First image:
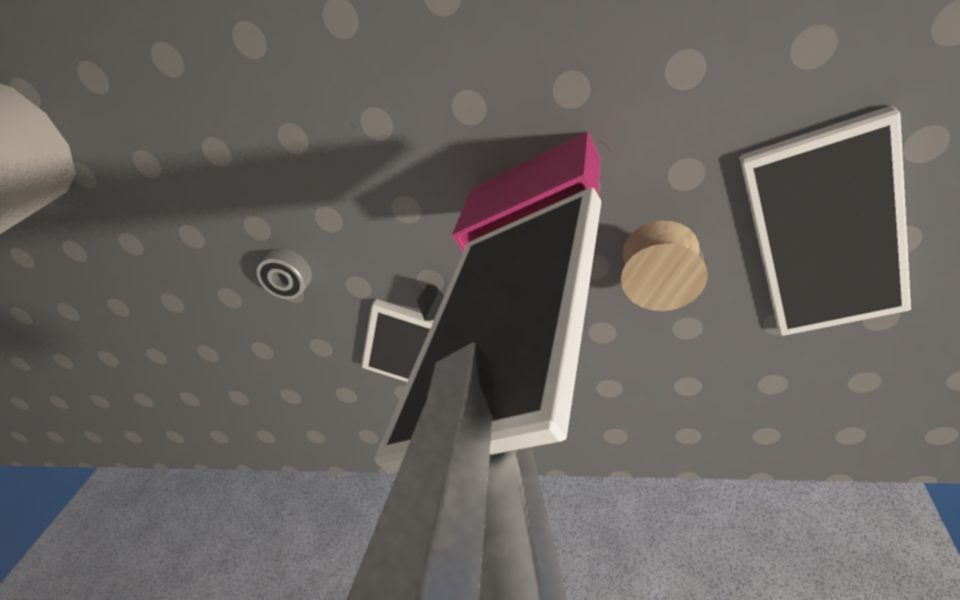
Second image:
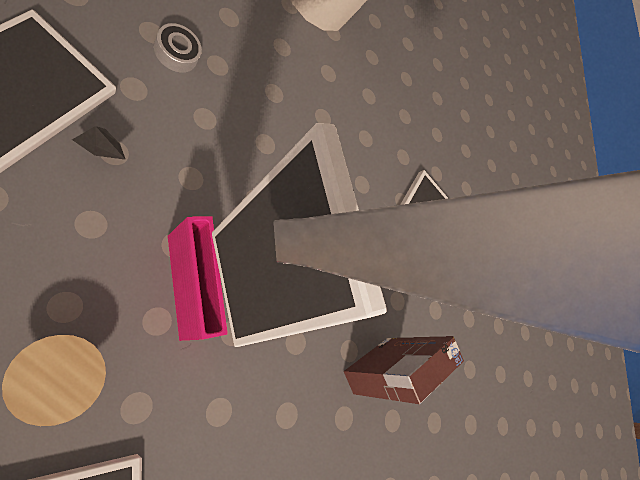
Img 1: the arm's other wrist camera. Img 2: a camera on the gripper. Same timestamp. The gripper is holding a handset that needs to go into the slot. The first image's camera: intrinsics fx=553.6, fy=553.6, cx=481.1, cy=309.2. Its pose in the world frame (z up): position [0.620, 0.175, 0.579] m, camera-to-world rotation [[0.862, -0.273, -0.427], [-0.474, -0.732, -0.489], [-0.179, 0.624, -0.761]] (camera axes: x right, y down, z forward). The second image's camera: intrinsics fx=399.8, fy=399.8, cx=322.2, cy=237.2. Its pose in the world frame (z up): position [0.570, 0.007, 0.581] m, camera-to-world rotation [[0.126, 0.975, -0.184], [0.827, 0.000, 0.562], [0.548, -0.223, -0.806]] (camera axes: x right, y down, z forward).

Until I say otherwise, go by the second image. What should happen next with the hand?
Tilt the handset's tail end 4.6° toward the bottom of the picture, pivoting on its tip. Turn it 2.3° clockwise, as seen from its tail end. Move the handset 10.1 mm toward the top of the picture and 2.1 mm nearer to the camera. Then guide it straight in.
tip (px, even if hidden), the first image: x=530, y=222
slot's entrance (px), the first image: x=521, y=219
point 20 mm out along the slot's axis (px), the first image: x=515, y=243
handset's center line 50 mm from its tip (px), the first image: x=505, y=304
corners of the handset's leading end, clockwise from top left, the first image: x=470, y=243, x=591, y=188, x=598, y=199, x=477, y=252
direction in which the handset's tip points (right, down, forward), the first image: [0.23, -0.66, 0.71]
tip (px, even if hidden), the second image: x=229, y=287
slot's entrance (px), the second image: x=207, y=275
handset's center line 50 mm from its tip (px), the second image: x=268, y=263
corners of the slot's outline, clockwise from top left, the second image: x=191, y=220, x=208, y=220, x=223, y=331, x=205, y=334
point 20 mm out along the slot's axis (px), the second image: x=220, y=269
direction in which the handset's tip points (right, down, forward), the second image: [-0.52, 0.30, 0.80]
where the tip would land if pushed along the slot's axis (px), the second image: x=217, y=291
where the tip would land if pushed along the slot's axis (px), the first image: x=534, y=202
